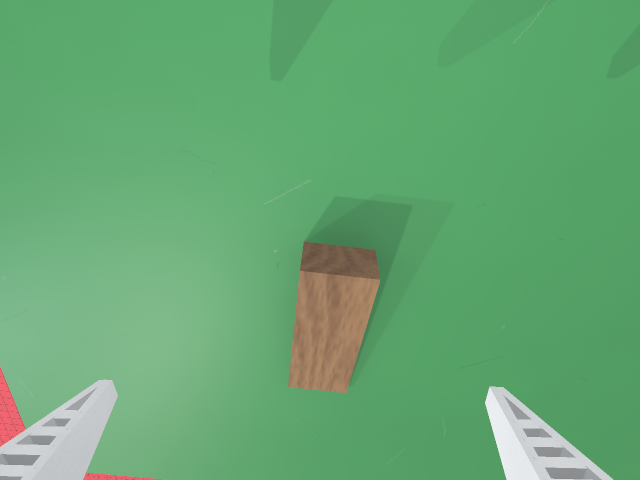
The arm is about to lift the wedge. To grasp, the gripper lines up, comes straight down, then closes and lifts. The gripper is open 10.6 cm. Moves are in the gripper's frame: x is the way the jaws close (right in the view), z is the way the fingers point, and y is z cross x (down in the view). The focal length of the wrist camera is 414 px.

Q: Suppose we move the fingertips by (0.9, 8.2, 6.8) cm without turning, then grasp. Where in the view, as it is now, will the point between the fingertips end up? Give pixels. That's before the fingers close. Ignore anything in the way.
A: (332, 392)

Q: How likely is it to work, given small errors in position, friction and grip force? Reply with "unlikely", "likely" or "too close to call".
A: unlikely

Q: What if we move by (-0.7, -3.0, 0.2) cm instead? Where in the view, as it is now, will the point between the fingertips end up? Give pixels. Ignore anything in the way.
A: (265, 302)

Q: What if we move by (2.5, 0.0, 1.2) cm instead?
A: (383, 360)

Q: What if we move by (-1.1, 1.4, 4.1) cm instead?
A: (280, 329)

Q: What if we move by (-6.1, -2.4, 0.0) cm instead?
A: (60, 324)

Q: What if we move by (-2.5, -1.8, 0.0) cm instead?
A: (200, 344)

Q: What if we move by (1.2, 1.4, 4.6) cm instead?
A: (340, 321)

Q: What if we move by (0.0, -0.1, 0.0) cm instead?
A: (298, 388)
